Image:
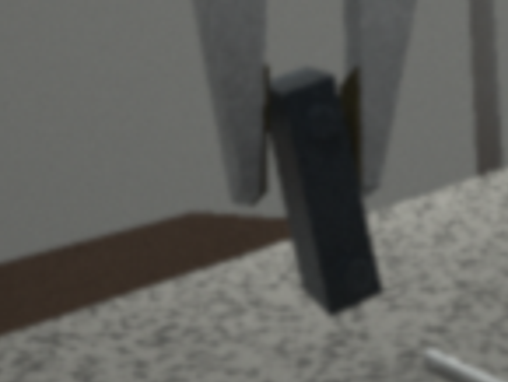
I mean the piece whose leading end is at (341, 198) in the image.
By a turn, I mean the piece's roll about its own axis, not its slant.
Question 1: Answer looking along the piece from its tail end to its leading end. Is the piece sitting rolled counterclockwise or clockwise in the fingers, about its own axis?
clockwise
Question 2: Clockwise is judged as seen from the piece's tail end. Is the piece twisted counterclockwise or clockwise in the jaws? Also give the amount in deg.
clockwise, 19°
